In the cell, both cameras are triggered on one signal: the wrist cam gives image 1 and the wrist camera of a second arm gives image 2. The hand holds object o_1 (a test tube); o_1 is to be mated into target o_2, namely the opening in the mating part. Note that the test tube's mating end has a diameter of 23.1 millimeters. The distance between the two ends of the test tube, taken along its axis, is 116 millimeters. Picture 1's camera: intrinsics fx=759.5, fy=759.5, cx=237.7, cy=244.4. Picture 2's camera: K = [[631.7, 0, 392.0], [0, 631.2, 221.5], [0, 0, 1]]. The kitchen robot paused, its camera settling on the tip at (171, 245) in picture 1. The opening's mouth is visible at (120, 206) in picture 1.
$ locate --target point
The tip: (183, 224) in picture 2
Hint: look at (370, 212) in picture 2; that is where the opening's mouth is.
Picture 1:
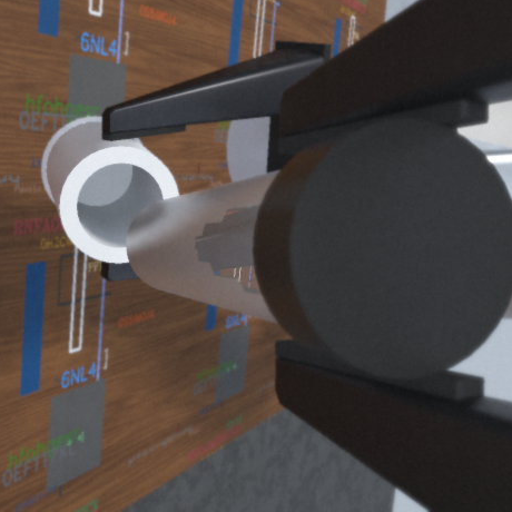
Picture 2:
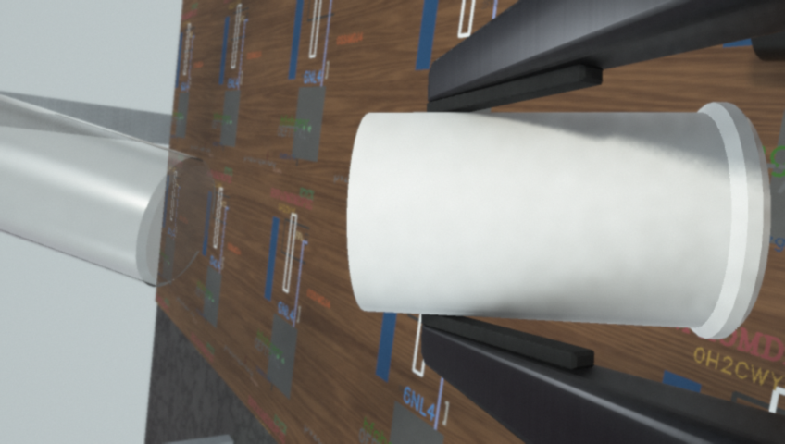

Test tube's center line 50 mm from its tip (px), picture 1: (229, 246)
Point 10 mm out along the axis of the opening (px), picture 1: (126, 214)
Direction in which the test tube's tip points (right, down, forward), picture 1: [-0.30, 0.00, 0.95]
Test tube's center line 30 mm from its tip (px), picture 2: (33, 173)
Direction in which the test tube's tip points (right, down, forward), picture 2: [0.94, 0.30, -0.16]
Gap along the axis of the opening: 30.8 mm
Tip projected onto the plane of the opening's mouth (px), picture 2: (360, 229)
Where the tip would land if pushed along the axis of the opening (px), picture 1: (147, 215)

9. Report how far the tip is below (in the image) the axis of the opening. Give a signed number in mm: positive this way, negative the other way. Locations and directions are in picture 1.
3.3

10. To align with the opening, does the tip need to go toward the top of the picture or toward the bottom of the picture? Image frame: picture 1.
Up

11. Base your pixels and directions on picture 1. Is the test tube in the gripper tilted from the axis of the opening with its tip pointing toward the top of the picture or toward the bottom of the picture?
Down

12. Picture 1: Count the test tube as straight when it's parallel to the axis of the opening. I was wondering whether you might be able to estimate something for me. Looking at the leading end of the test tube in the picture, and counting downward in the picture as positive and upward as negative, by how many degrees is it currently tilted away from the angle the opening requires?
+16°

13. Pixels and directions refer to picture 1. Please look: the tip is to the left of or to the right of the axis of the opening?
Right

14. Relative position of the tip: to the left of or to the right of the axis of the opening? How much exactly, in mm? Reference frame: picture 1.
Right, 7.5 mm

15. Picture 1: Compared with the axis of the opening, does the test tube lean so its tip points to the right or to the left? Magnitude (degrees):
Left, 1 deg

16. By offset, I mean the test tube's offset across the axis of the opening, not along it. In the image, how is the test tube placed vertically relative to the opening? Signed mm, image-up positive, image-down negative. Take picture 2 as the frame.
-3.0 mm

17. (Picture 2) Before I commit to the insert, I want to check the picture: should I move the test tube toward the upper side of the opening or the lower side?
Move it toward the upper side in the picture.
